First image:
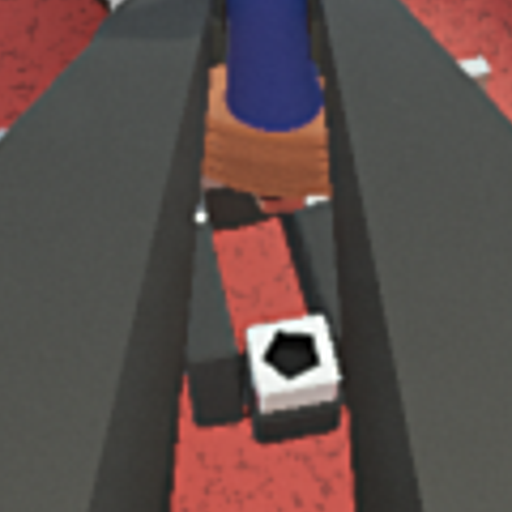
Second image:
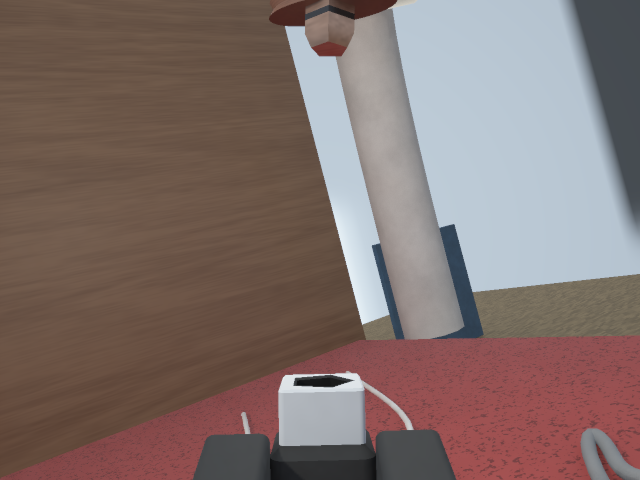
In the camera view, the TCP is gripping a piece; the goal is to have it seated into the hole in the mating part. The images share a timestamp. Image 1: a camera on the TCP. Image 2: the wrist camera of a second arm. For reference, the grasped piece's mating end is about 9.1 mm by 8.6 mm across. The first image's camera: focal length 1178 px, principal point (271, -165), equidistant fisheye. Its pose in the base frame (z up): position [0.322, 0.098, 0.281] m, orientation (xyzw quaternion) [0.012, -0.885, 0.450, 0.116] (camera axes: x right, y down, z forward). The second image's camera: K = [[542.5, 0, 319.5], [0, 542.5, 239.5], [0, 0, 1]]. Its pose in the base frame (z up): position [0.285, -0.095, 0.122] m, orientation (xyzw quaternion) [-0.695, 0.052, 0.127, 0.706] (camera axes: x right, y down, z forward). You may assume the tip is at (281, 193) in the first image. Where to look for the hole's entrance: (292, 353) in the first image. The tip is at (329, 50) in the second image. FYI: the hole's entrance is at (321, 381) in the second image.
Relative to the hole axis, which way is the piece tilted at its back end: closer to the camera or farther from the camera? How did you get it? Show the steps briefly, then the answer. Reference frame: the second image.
If it were straight, the piece would be seen about 113° from end-on
It's seen about 115° from end-on
Its back end leans 115 - 113 = 2° farther from the camera, so its tip points closer to the camera
Final answer: Farther
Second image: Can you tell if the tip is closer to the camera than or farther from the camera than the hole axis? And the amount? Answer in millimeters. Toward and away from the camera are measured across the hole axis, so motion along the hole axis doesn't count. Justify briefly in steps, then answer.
The second image: tip at (329, 50), hole at (321, 381)
The first image: tip at (281, 193), hole at (292, 353)
Let g be the gap along the axis, d the offset away from the second image's camera, and s the offset to the right in the second image
s ≈ 2.9 mm
In the second image it looks 59.4 mm out along the axis: 0.98 g + 0.2 d = 59.4
In the first image it looks 21.4 mm out along the axis: 0.43 g - 0.88 d - 0.19 s = 21.4
Solving: g = 59.7 mm, d = 4.2 mm
Final answer: 4.2 mm farther
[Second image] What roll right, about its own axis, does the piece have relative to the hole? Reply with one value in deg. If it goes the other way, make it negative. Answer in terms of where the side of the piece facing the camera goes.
-23
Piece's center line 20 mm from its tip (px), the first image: (274, 108)
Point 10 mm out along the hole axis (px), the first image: (292, 329)
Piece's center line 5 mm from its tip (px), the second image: (330, 24)
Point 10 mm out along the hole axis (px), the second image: (319, 322)
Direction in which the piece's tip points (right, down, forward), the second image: [-0.03, 1.00, -0.09]
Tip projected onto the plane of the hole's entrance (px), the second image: (337, 376)
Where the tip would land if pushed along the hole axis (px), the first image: (280, 376)
